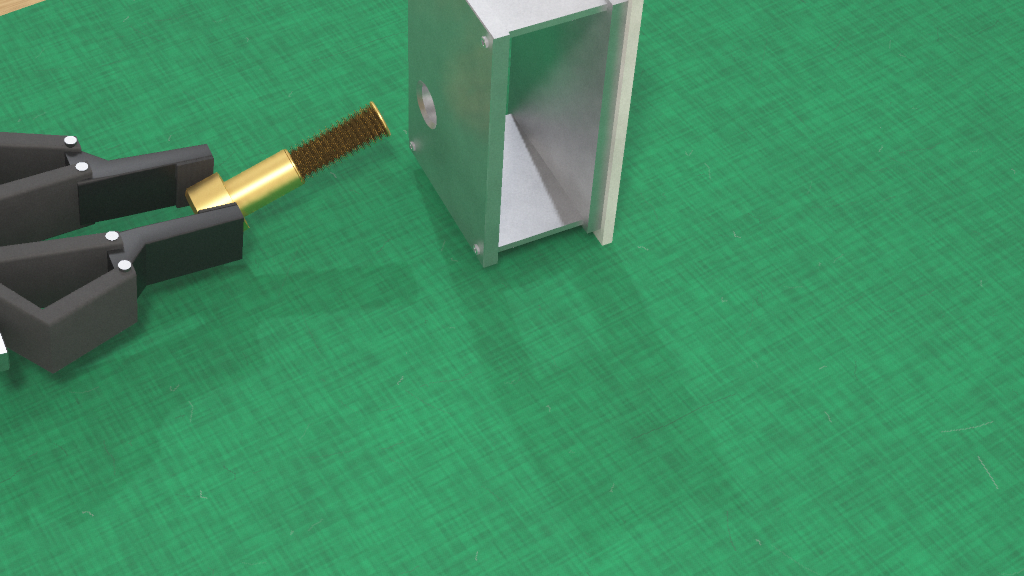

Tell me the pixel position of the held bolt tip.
(381, 118)
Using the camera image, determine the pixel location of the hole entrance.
(426, 104)
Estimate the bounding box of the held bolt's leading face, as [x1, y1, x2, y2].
[372, 101, 390, 134]
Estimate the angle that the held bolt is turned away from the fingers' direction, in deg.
23.3
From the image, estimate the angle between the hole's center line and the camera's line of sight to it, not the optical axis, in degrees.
72.7
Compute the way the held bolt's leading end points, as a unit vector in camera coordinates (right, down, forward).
[0.87, -0.49, 0.08]
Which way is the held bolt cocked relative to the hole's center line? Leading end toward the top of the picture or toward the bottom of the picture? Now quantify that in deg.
12.4° up
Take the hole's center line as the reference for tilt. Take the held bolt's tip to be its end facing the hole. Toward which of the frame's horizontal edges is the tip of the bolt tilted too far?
Toward the top edge
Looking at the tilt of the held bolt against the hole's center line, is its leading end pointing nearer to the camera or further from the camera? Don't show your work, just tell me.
Nearer
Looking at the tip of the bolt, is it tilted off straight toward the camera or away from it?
Toward
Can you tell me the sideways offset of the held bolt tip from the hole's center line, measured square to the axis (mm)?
0.0
